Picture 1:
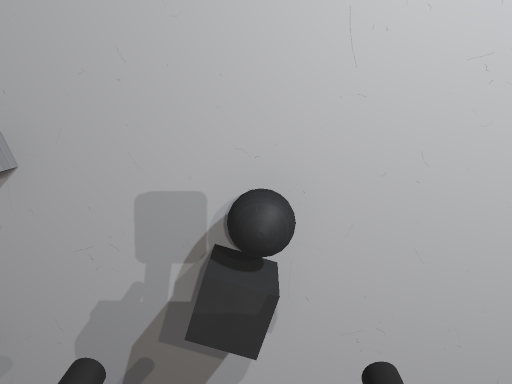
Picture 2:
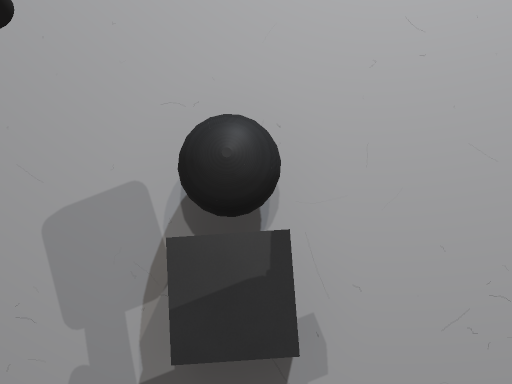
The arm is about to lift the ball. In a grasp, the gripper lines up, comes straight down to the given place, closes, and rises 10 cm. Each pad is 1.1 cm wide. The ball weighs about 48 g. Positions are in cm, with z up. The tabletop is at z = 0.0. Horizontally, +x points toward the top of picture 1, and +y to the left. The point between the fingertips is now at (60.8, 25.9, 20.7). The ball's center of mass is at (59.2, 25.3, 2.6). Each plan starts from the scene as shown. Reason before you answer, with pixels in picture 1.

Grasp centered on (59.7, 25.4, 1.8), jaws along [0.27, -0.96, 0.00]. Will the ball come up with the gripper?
Open fingertips: (215, 225) and (306, 201)
Their height above the table: 1.8 cm
Way in: clear.
The fingers overlap it by 3.6 cm from their tips.
Width at the pads: 5.1 cm
Once gripped, the pads press on it about 10° from head-on.
Weight: about 48 g
Center of mass: (261, 222), 0.4 cm horizontally from the middle of where it's gripped
The pads can hold that.
Answer: Yes.

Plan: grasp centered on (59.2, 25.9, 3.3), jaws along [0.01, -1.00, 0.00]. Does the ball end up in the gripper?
Open fingertips: (203, 225) and (302, 225)
Their height above the table: 3.3 cm
Way in: clear.
The fingers overlap it by 2.0 cm from their tips.
Width at the pads: 5.1 cm
Once gripped, the pads press on it about 15° from head-on.
Weight: about 48 g
Center of mass: (261, 222), 0.0 cm horizontally from the middle of where it's gripped
The pads can hold that.
Answer: Yes.
